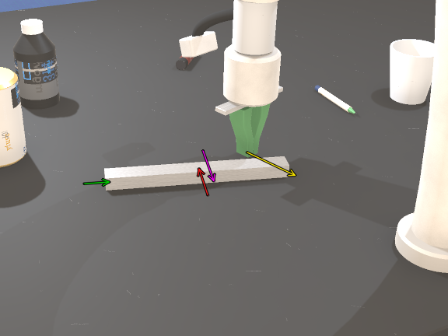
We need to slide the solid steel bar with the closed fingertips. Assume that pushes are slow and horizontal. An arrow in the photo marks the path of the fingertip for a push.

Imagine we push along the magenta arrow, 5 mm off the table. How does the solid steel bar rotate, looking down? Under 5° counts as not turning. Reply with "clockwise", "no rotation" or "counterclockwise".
clockwise

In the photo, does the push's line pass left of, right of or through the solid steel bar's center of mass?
Right of it

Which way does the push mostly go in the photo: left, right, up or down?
down
